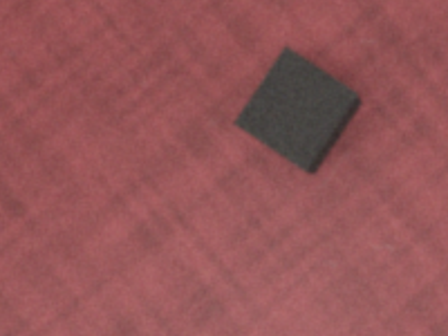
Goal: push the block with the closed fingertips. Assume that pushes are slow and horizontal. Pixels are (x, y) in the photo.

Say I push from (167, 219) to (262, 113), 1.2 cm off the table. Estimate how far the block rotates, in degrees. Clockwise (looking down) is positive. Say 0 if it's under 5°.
61
